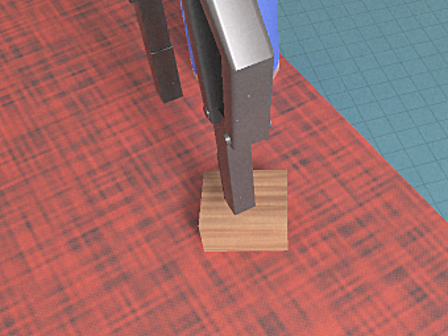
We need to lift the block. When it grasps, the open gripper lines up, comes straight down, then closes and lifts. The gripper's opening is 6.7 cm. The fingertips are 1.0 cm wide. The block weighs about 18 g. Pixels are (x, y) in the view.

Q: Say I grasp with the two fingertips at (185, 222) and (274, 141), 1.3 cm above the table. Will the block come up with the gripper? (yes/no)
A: no
